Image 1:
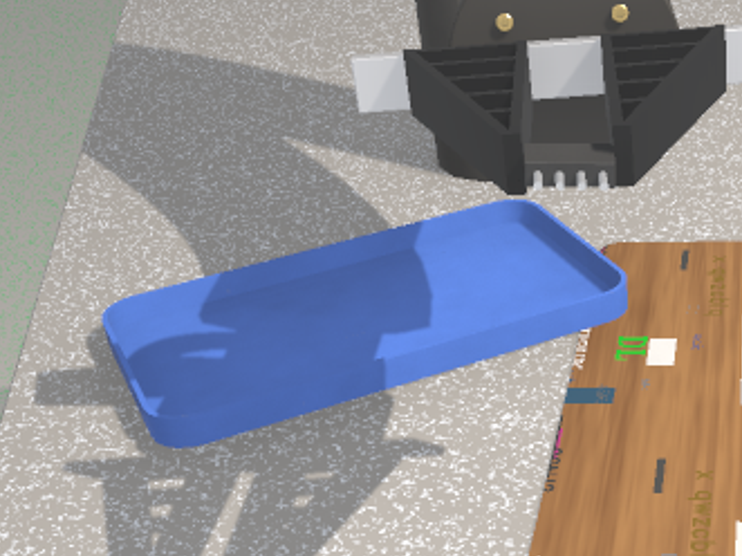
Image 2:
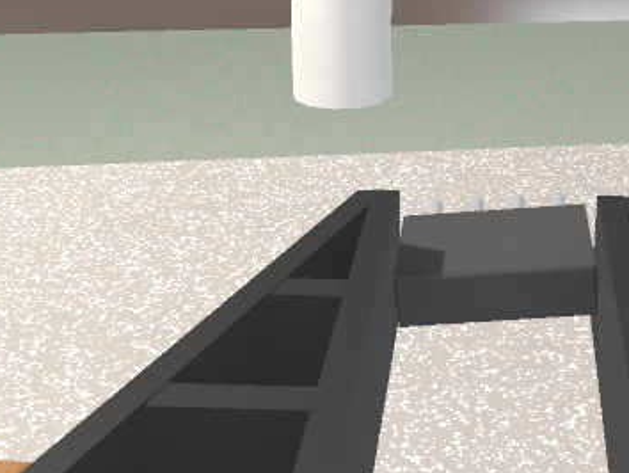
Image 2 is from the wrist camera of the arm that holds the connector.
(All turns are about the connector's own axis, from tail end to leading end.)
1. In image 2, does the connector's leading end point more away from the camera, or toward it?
Away
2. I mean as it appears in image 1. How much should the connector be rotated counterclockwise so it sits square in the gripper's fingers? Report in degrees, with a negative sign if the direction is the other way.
6
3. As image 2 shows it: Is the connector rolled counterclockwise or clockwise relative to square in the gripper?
Counterclockwise
